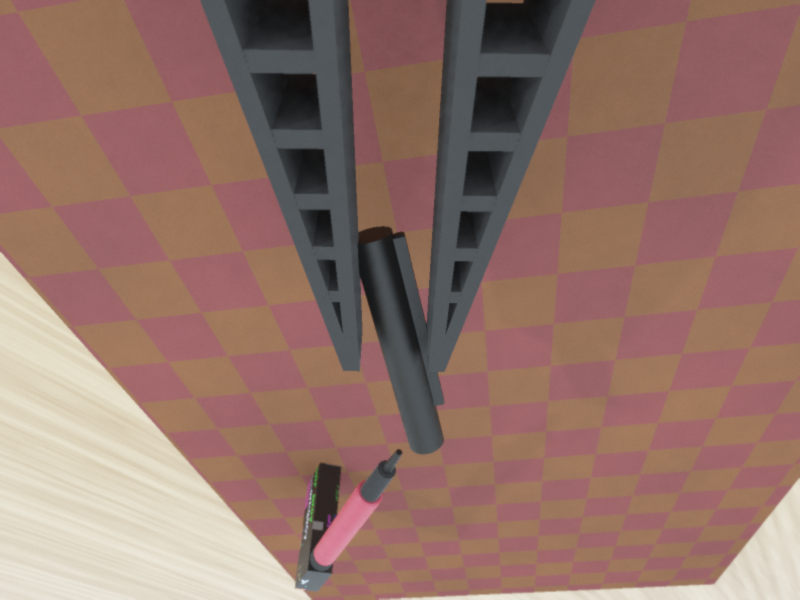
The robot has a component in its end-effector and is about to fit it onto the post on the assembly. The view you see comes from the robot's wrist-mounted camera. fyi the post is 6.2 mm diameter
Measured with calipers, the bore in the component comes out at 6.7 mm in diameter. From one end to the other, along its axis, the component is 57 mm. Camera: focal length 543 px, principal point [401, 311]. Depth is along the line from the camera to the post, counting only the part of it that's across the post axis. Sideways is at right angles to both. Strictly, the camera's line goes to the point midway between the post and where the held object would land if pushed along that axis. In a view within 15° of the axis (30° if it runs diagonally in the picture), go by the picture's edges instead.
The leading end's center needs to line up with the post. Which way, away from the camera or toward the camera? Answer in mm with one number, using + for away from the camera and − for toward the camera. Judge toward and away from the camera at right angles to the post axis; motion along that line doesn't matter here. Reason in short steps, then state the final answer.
Leading end at [426, 442], post at [399, 452]
Gap along the axis ≈ 13.5 mm
Pushed straight on, it lands at [407, 466]
Its miss has a component of 5.8 px toward the camera
Scale that way ≈ 3.09 px/mm
Offset = 5.8 / 3.09 = 1.9 mm
Final answer: +1.9
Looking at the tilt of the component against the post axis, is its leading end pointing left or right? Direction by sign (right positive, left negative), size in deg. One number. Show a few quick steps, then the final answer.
Leading end at [426, 442]
50 mm back along its center line: [379, 265]
If it were straight, that would be at [525, 315]
The difference has a component of 150.4 px left
At about 4.94 px/mm, that's 150.4 / 4.94 = 30.4 mm
Its rear end leans asin(30.4 / 50) = 37° that way, so its leading end points right
Final answer: +37
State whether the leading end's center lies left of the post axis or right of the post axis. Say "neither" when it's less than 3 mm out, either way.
Right
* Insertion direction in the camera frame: [-0.35, 0.65, 0.68]
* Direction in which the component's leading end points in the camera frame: [0.22, 0.86, 0.46]
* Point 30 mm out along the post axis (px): [443, 392]
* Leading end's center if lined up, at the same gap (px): [417, 427]
